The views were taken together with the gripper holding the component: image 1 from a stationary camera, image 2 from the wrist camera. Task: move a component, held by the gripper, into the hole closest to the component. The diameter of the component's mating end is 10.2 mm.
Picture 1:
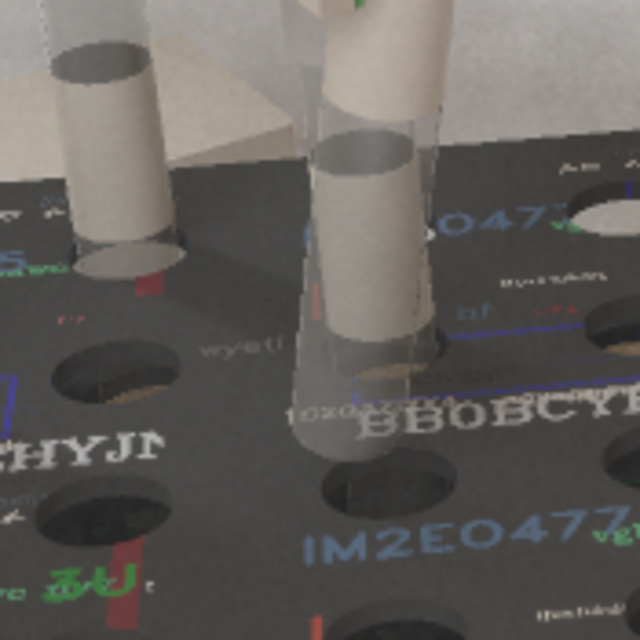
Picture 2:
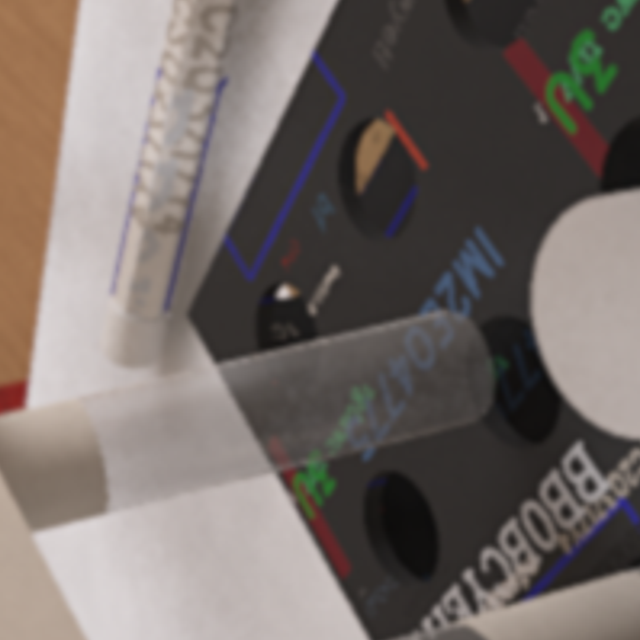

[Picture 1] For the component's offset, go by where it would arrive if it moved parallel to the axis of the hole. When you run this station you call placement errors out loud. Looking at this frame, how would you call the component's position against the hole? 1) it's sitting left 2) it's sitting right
1

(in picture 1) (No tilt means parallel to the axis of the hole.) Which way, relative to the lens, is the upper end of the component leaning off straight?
Toward the lens

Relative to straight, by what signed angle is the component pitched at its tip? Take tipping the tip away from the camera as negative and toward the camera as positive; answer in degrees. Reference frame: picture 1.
-5°

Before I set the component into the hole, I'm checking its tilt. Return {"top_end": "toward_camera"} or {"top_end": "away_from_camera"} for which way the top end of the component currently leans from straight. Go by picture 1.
{"top_end": "toward_camera"}

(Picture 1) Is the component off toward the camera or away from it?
toward

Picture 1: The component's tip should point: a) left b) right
b

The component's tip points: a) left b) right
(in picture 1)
a

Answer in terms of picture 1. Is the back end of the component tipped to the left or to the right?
right
